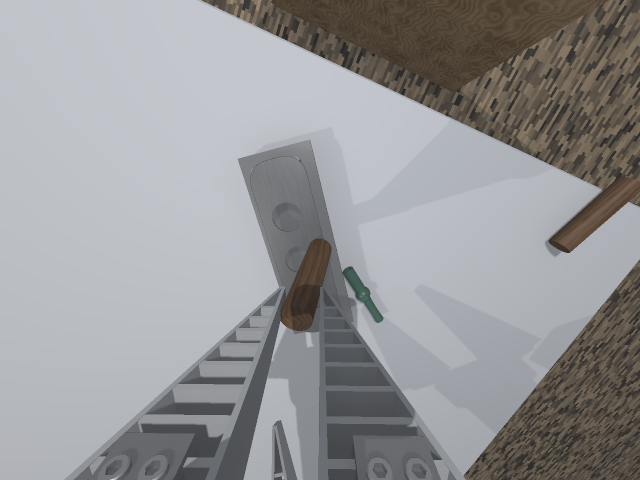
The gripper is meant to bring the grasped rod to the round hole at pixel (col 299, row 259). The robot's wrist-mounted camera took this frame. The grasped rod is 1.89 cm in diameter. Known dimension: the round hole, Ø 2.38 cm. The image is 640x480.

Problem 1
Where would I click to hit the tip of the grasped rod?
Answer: (320, 248)
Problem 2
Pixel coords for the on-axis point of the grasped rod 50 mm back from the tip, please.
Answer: (306, 288)
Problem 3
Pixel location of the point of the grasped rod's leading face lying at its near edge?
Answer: (321, 238)
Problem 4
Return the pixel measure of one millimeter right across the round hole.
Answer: 1.2
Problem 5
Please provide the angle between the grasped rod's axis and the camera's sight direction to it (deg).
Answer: 32°
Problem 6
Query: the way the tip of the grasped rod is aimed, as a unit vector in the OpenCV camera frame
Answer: [0.18, -0.47, 0.86]
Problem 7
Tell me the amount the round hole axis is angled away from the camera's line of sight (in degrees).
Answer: 21°
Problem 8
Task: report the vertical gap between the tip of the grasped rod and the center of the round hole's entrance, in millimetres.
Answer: 4.6 mm
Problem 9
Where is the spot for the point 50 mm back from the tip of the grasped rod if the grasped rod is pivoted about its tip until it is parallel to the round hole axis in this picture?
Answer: (320, 273)
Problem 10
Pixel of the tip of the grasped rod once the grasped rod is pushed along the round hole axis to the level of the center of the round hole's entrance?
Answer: (320, 247)
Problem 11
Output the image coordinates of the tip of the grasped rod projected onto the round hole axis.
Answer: (298, 261)
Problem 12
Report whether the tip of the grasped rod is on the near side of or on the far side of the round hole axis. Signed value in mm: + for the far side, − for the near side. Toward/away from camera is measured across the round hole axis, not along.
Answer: -13.5
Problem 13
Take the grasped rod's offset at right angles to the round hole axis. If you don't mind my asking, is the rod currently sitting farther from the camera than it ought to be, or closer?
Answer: closer
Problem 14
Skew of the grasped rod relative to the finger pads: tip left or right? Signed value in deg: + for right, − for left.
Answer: 10
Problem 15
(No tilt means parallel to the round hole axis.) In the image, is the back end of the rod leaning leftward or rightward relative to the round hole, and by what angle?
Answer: Leftward, 8°
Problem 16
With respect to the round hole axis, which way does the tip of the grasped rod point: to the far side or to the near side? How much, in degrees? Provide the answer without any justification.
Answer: Near side, 14°
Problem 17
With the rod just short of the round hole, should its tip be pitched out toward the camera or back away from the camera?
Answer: Back away from the camera
